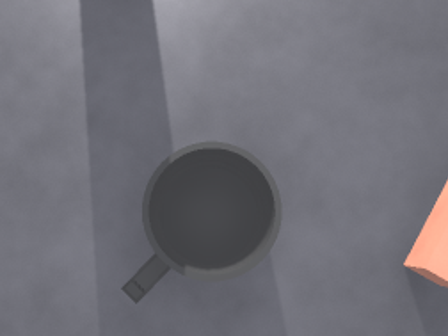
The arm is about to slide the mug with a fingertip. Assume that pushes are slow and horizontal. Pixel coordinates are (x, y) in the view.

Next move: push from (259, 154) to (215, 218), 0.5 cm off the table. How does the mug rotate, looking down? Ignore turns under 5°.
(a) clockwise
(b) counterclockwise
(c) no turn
a
